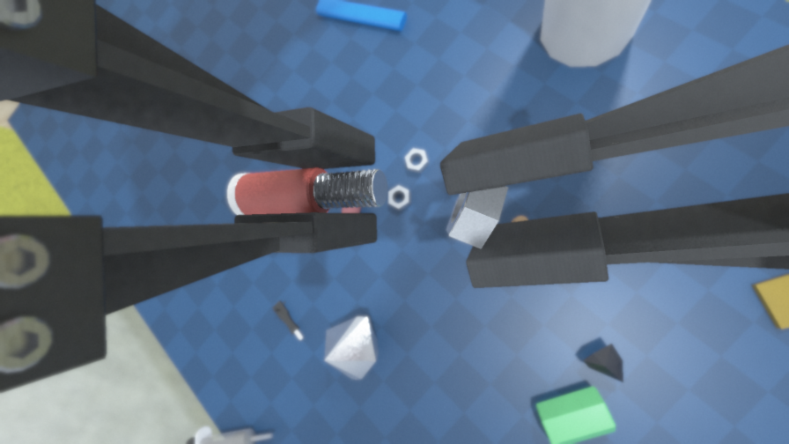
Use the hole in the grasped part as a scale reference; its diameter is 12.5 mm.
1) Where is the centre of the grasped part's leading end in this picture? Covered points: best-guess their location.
[459, 203]
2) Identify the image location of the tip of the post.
[380, 187]
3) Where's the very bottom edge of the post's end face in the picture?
[381, 206]
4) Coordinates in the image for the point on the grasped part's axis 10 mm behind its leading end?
[490, 216]
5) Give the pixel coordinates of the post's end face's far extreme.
[388, 187]
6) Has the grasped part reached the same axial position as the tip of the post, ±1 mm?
no
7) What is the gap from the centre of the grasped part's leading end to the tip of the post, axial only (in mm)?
22.6 mm
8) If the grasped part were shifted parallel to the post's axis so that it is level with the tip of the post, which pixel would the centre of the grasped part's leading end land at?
[390, 206]
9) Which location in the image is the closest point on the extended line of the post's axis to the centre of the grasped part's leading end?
[452, 183]
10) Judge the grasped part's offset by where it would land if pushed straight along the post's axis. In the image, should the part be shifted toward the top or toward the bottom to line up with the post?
Toward the top
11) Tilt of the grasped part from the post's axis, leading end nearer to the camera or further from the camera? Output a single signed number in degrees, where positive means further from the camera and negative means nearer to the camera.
-21
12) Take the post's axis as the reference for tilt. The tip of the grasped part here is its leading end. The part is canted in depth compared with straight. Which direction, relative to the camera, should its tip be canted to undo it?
Away from the camera
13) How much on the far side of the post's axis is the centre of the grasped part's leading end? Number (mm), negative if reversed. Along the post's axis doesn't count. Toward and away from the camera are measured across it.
7.1
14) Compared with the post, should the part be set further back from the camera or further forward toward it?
Further forward
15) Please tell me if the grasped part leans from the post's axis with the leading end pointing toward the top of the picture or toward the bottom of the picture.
up
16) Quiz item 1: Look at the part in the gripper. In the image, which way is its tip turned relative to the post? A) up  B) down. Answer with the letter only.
A
